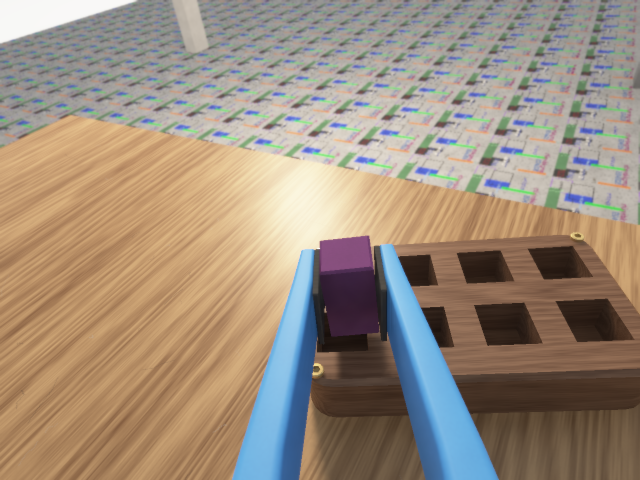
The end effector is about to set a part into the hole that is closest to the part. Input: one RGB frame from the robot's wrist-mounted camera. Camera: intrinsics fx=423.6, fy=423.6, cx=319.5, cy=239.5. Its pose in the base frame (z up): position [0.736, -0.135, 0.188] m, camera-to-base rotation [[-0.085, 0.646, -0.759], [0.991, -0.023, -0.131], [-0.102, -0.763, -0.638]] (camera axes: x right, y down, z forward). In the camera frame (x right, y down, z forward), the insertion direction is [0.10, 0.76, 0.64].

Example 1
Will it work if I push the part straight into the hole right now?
Not yet. Swing the part's top 2° right, pivoting on its leading end. Shift the part 5.4 mm left. Then push it straight in.

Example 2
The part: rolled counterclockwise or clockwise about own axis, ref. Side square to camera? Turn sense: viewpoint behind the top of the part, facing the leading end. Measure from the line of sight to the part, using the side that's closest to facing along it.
Clockwise

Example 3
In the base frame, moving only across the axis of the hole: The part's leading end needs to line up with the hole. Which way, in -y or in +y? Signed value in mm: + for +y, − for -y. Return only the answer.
-5.4

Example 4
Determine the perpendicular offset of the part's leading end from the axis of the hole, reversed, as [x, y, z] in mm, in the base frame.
[0.9, -5.4, 0.0]

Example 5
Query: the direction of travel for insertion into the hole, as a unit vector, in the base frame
[0.00, 0.00, -1.00]

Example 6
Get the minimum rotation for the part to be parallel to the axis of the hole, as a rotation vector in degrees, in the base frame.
[-3, 1, 0]

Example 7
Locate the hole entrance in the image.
[342, 330]

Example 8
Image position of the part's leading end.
[354, 317]

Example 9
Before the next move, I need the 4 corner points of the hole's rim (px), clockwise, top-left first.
[318, 312], [365, 310], [368, 350], [316, 352]

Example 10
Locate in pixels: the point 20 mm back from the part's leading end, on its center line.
[349, 282]

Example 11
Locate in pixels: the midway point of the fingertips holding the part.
[348, 271]

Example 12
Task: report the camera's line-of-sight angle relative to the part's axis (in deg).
41

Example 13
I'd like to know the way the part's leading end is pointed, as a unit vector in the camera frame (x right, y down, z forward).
[0.14, 0.77, 0.62]

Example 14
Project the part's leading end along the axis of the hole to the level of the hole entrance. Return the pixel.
[355, 329]

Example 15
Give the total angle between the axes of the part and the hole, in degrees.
3
